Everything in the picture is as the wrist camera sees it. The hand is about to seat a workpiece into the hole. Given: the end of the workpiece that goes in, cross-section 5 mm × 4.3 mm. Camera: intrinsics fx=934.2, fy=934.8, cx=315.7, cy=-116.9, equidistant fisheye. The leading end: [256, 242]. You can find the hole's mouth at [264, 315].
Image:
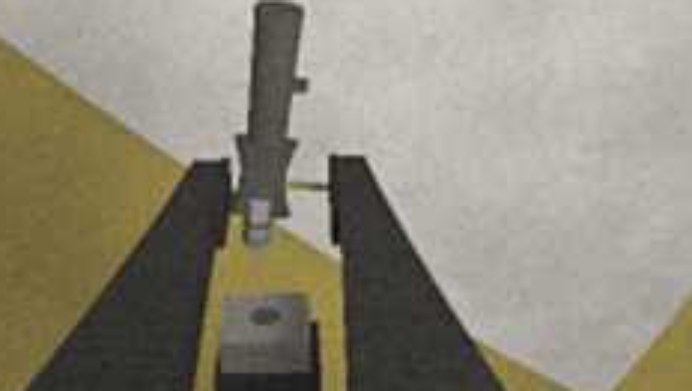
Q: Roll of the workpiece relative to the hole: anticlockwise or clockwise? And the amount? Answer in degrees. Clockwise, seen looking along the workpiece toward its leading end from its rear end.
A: Unclear from this view: probably between 30° clockwise and 10° anticlockwise. I'd look again from closer, or from another side.

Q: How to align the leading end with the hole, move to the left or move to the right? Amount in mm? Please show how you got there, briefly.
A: Leading end at [256, 242], hole at [264, 315]
Gap along the axis ≈ 13.5 mm
Pushed straight in, it lands at [261, 305]
Its miss has a component of 1.7 px to the left
Scale that way ≈ 5.85 px/mm
Offset = 1.7 / 5.85 = 0.3 mm
Final answer: Right, 0.3 mm

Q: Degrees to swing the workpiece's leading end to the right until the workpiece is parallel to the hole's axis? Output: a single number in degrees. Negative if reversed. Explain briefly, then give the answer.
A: Leading end at [256, 242]
30 mm back along its center line: [272, 80]
If it were straight, that would be at [242, 79]
The difference has a component of 29.1 px to the right
At about 6.52 px/mm, that's 29.1 / 6.52 = 4.5 mm
Its rear end leans asin(4.5 / 30) = 9° that way, so its leading end points to the left
Final answer: +9

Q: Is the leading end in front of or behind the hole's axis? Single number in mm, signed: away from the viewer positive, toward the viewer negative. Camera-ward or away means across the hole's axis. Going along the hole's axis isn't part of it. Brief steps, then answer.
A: Leading end at [256, 242], hole at [264, 315]
Gap along the axis ≈ 13.5 mm
Pushed straight in, it lands at [261, 305]
Its miss has a component of 10.8 px away from the viewer
Scale that way ≈ 3.46 px/mm
Offset = 10.8 / 3.46 = 3.1 mm
Final answer: +3.1
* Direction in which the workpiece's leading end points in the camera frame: [-0.11, 0.97, 0.20]
